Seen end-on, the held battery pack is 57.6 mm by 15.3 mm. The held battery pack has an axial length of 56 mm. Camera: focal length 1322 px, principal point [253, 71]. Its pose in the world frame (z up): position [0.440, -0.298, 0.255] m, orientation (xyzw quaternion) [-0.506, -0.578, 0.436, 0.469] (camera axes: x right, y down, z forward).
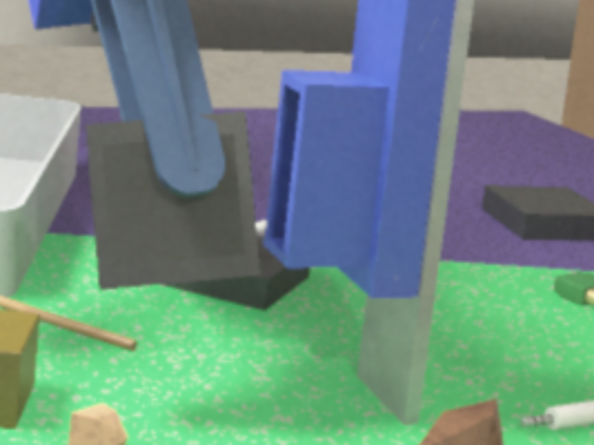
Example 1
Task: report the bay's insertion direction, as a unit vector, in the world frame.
[-0.37, 0.93, 0.00]
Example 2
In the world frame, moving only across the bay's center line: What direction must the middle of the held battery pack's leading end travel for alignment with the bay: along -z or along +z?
+z
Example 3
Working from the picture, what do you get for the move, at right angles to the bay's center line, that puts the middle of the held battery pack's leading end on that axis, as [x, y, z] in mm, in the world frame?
[-0.6, -0.3, 9.1]
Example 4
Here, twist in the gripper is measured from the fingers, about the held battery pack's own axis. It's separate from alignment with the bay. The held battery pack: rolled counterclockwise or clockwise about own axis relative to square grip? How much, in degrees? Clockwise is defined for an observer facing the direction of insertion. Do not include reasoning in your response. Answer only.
Clockwise, 21 degrees
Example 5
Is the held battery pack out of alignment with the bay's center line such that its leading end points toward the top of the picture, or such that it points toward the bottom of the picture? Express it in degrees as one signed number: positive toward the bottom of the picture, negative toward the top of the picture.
-5
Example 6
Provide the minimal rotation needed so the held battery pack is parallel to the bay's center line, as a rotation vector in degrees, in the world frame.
[-9, -4, 13]
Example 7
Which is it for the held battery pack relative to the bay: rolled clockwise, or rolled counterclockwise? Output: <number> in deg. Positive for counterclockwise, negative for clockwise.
18
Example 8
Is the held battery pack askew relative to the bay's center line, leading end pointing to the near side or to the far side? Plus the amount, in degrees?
Near side, 15 degrees
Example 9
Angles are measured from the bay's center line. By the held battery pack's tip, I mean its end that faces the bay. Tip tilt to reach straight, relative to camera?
15° away from the camera.
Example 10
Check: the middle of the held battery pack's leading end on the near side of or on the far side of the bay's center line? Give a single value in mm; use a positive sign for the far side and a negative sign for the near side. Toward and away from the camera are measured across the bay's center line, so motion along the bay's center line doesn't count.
1.9
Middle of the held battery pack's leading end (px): [251, 192]
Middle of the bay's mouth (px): [283, 167]
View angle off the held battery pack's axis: 85 degrees
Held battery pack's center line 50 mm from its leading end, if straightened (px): [115, 192]
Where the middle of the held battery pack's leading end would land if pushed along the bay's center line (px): [281, 192]
